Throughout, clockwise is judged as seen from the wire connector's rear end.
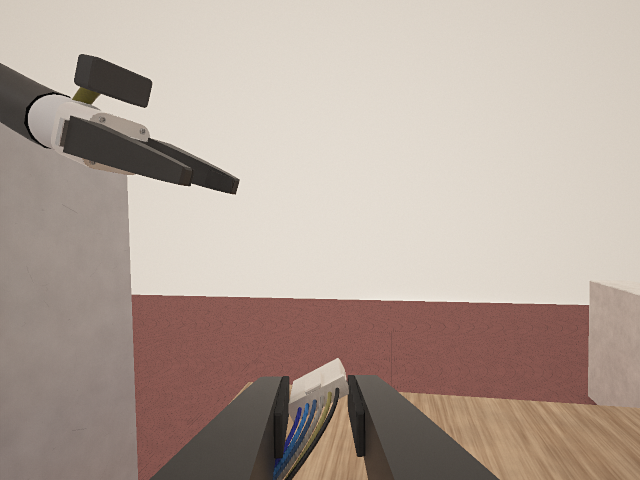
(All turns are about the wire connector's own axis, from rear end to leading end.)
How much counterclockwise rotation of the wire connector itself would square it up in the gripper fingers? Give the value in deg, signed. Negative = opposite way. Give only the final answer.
-27.0
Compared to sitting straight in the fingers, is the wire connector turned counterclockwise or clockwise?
counterclockwise
